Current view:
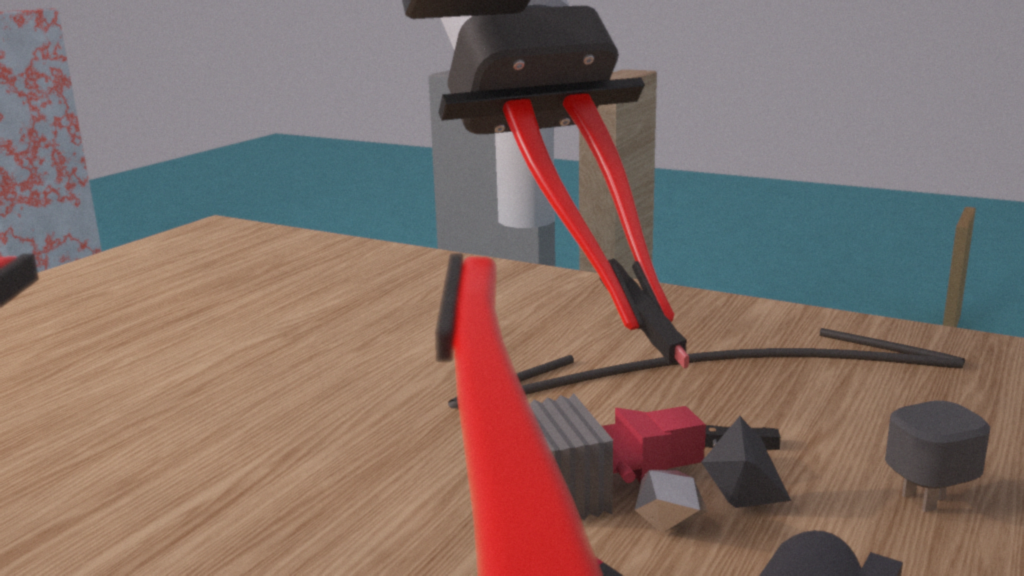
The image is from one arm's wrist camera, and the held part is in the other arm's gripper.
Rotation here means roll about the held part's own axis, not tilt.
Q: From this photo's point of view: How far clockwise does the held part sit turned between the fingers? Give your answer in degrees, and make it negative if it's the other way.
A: -10
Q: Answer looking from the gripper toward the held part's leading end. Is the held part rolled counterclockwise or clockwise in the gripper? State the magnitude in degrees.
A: Clockwise, 10 degrees
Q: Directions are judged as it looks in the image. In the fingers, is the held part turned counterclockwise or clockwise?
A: Counterclockwise
